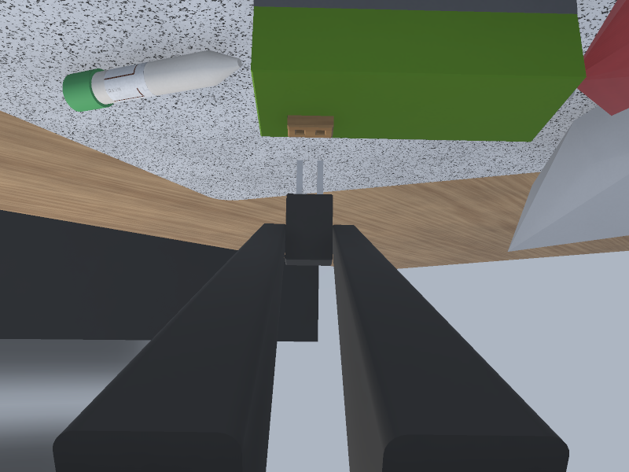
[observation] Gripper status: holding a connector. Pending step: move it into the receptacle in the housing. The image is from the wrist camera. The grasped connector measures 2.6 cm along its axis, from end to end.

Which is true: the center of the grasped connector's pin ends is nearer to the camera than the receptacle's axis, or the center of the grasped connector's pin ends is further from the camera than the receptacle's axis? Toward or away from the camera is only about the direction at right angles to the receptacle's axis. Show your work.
Leading end at [310, 161], receptacle at [310, 132]
Gap along the axis ≈ 5.8 mm
Pushed straight in, it lands at [310, 140]
Its miss has a component of 7.9 px further from the camera
Scale that way ≈ 1.83 px/mm
Offset = 7.9 / 1.83 = 4.3 mm
Answer: further
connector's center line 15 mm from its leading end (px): [309, 218]
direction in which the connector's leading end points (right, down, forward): [0.01, -0.96, 0.29]
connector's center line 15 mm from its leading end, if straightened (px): [309, 218]
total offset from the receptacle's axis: 4.3 mm
